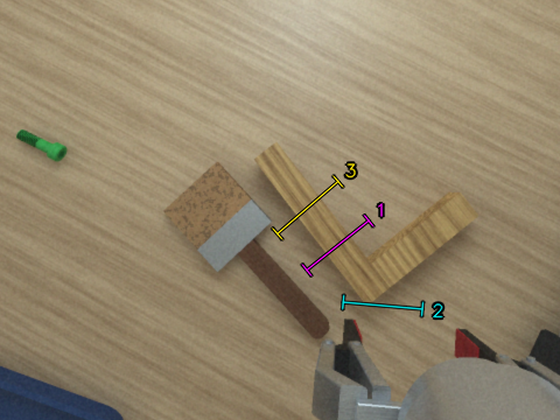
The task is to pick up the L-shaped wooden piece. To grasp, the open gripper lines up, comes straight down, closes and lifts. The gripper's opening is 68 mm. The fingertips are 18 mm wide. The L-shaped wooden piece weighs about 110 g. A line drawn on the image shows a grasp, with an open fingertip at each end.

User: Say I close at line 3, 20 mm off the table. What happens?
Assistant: It's held firmly, and lifts cleanly.
